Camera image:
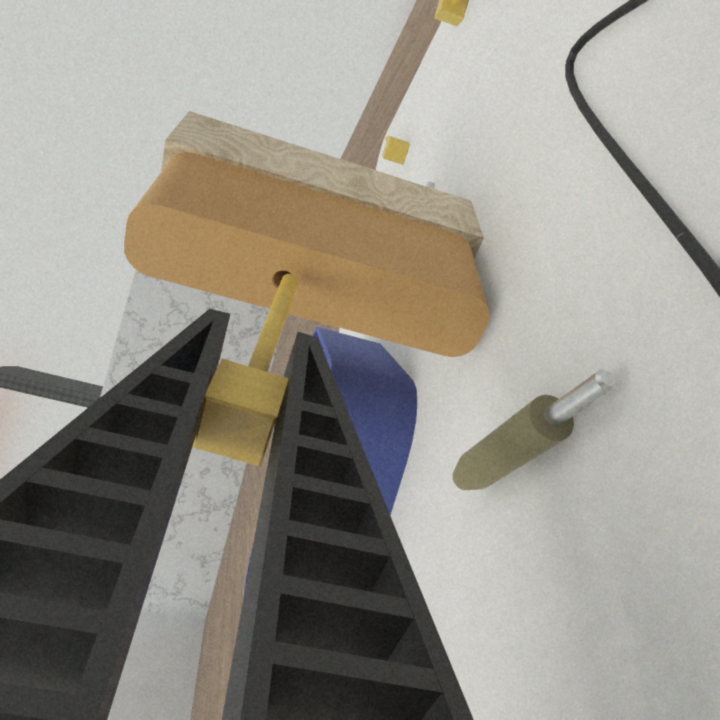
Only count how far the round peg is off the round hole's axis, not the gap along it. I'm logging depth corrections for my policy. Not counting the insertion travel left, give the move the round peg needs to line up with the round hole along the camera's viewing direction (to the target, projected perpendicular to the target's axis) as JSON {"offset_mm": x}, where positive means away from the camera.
{"offset_mm": 2}

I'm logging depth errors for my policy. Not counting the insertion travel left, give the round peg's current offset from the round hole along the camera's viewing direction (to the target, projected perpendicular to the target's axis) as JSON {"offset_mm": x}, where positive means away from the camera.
{"offset_mm": -2}

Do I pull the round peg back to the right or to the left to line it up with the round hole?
left

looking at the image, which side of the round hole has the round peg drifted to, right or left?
right

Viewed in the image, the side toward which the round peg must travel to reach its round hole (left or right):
Left

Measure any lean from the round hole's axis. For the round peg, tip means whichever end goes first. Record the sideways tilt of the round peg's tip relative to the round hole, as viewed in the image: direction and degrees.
Right, 4°

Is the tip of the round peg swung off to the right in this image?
Yes.
